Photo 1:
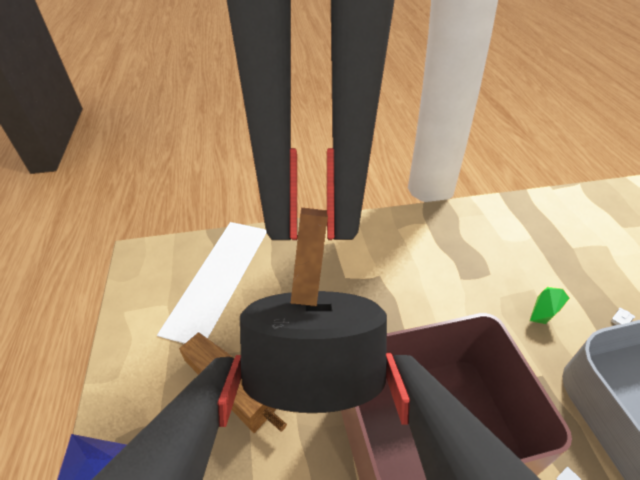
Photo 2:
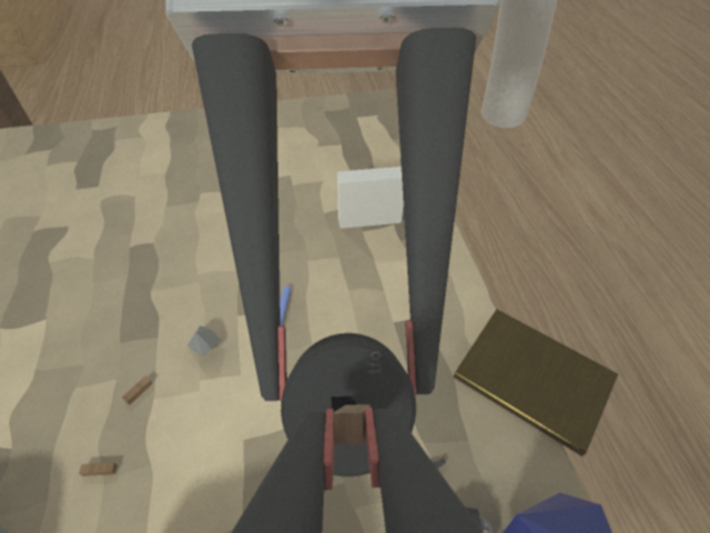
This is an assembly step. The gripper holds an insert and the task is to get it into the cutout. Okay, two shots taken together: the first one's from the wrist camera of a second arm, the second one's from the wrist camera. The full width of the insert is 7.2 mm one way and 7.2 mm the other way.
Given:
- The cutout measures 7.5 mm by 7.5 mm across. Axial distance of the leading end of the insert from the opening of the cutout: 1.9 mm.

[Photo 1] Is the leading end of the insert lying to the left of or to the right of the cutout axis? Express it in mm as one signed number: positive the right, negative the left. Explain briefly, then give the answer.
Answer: Tip at [303, 298], cutout at [318, 307]
Gap along the axis ≈ 1.9 mm
Pushed straight in, it lands at [304, 305]
Its miss has a component of 14.5 px to the left
Scale that way ≈ 3.53 px/mm
Offset = 14.5 / 3.53 = 4.1 mm
=> -4.1
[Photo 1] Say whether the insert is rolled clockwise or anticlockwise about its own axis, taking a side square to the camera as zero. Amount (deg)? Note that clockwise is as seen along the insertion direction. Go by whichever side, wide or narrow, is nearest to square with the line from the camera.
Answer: anticlockwise, 1°
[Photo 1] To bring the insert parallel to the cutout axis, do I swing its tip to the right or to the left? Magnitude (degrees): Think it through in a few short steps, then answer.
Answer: Tip at [303, 298]
20 mm back along its center line: [311, 232]
If it were straight, that would be at [303, 229]
The difference has a component of 8.6 px to the right
At about 3.64 px/mm, that's 8.6 / 3.64 = 2.4 mm
Its rear end leans asin(2.4 / 20) = 7° that way, so its tip points to the left
=> right, 7°
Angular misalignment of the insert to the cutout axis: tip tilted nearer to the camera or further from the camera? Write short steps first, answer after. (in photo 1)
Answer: If it were straight, the insert would be seen about 75° from end-on
It's seen about 64° from end-on
Its rear end leans 75 - 64 = 11° nearer to the camera, so its tip points further from the camera
=> further
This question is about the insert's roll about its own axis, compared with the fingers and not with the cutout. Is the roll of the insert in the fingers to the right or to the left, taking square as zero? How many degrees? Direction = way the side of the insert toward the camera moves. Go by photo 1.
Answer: left, 1°
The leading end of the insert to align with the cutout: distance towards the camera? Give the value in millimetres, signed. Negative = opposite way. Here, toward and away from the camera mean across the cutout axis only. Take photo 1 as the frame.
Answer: 2.3
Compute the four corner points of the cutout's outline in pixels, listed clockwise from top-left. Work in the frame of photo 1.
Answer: [305, 303], [331, 303], [332, 311], [304, 311]
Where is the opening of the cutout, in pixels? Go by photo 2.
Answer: [343, 408]
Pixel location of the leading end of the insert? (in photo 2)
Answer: [358, 417]
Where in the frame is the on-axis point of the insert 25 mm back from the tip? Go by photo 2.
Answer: [348, 428]
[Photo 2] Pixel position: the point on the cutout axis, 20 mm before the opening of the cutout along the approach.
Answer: [343, 430]
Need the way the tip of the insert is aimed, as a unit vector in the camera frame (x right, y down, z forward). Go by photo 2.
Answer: [0.10, 0.21, 0.97]
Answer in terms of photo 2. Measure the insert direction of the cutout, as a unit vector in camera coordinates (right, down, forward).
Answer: [-0.02, 0.02, 1.00]
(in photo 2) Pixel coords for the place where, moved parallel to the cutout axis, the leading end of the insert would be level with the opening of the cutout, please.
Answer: [358, 415]
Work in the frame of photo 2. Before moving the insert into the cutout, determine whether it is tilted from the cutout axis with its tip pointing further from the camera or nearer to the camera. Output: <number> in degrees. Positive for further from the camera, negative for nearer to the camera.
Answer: 11
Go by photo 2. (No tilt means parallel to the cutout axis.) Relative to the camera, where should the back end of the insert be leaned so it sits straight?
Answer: Away from the camera
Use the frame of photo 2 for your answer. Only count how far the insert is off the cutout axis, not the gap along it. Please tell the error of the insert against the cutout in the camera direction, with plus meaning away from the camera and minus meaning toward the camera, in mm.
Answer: +2.3 mm
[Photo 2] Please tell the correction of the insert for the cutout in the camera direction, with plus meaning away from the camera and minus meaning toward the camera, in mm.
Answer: -2.3 mm
